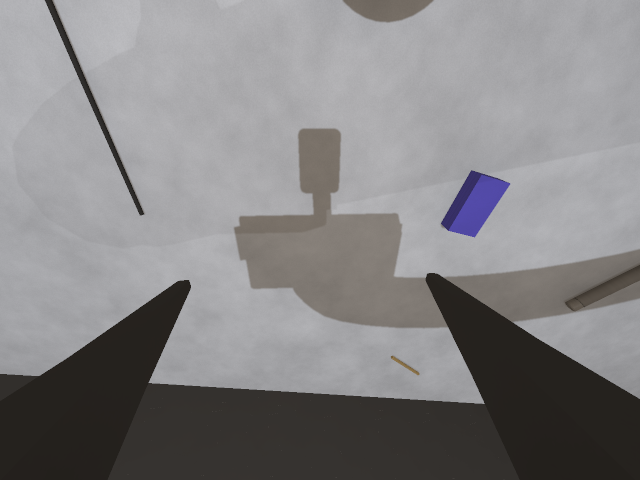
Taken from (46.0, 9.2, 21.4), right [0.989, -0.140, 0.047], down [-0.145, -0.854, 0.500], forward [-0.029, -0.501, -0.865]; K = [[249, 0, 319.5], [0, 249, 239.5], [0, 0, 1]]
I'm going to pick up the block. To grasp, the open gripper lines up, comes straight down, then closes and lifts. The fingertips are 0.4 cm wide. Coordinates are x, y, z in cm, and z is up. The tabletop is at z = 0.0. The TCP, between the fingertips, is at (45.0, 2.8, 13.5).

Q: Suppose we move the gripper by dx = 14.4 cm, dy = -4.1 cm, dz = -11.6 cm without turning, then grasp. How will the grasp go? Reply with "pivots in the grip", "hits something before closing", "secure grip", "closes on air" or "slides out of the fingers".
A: closes on air

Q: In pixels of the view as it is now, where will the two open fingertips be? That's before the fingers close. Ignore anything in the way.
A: (425, 209) and (532, 207)
